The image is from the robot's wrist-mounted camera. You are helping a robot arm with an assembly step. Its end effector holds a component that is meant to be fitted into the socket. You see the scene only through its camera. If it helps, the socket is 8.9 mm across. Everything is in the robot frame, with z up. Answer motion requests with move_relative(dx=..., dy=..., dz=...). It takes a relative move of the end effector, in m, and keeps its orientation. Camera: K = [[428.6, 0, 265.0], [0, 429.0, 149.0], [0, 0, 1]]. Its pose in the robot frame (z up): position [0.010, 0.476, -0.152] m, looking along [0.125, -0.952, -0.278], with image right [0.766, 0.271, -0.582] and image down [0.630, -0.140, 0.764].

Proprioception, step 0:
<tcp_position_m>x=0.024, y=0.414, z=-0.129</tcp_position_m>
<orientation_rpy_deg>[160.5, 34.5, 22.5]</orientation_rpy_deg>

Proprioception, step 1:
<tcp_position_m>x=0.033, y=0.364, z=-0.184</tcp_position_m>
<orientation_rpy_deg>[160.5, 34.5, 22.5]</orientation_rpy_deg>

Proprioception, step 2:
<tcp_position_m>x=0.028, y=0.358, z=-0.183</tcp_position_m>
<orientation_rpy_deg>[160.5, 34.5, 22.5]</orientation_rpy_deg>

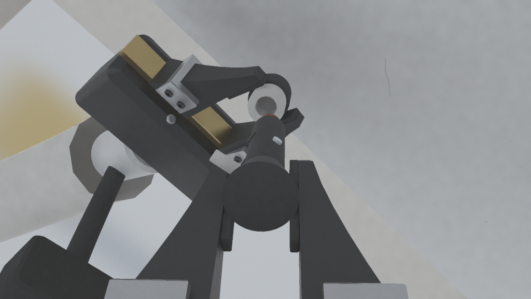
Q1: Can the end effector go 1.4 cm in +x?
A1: move_relative(dx=0.014, dy=0.000, dz=0.000)
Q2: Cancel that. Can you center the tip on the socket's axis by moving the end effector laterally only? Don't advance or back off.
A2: move_relative(dx=-0.004, dy=0.001, dz=-0.001)
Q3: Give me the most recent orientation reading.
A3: [160.5, 34.5, 22.5]
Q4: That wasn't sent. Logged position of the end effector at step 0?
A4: x=0.024, y=0.414, z=-0.129
